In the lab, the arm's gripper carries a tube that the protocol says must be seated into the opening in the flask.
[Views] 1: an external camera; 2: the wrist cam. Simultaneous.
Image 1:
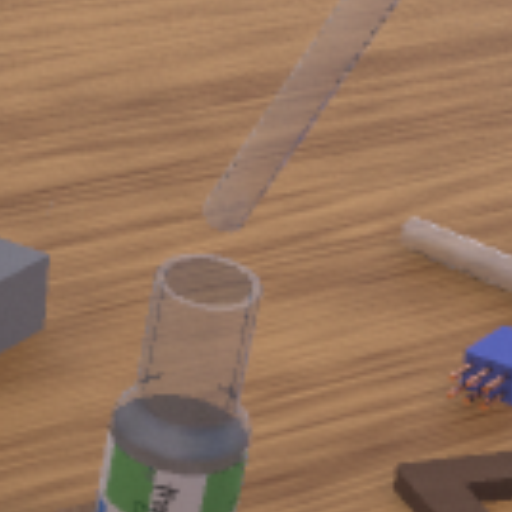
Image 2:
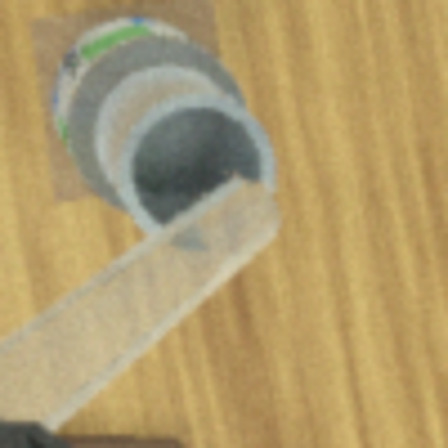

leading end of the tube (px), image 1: (224, 213)
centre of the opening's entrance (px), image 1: (208, 281)
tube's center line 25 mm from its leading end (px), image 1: (264, 153)
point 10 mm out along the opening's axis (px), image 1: (216, 243)
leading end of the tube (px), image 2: (245, 214)
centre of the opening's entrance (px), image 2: (197, 172)
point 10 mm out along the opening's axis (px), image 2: (209, 186)
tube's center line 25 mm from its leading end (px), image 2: (189, 257)
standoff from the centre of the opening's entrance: 15.2 mm
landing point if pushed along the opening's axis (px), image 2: (225, 191)
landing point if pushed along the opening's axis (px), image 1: (213, 270)

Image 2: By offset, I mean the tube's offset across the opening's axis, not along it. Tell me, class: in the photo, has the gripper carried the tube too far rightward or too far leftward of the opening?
It has carried it too far rightward.

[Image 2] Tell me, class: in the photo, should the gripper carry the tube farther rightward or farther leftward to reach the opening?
It should carry it farther leftward.

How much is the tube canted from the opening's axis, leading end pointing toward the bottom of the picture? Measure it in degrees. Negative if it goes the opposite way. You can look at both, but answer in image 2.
-1

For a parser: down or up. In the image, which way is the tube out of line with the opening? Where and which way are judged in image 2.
down

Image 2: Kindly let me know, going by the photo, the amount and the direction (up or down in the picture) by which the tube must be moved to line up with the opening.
Up, 2.9 mm

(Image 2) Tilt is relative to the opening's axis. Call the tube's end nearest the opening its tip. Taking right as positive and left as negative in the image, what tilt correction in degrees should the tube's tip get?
-28°

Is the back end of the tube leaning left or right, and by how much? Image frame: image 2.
Left, 28°
